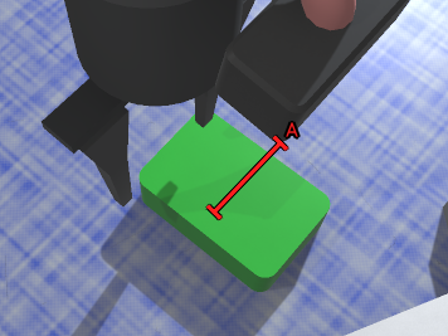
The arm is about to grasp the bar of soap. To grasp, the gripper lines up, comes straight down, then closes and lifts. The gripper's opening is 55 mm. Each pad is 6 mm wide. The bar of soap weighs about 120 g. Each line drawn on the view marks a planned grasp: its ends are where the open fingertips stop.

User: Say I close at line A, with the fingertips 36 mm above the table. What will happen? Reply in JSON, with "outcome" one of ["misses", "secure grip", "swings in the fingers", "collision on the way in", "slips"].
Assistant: {"outcome": "misses"}
